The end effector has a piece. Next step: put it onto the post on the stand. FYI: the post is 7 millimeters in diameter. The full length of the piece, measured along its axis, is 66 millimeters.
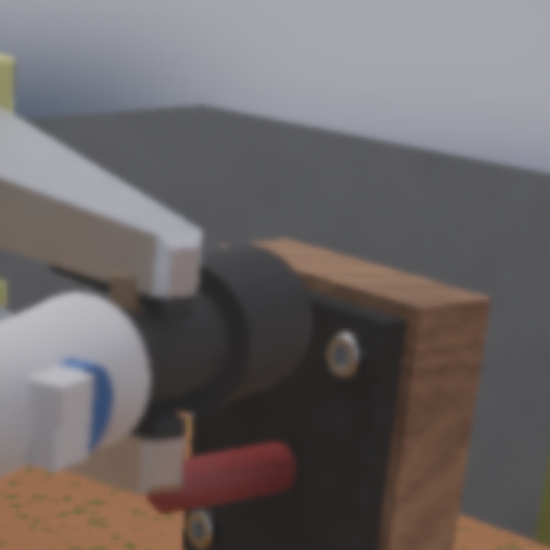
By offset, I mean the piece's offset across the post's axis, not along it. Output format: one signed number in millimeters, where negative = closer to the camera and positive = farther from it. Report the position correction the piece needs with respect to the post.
33.5

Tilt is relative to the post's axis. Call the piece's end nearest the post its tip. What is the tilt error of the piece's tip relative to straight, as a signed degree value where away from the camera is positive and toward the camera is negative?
+19.7°

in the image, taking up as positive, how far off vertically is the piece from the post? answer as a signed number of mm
+19.5 mm

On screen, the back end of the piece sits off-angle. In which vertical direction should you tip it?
Up

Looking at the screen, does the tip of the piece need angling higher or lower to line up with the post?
Lower
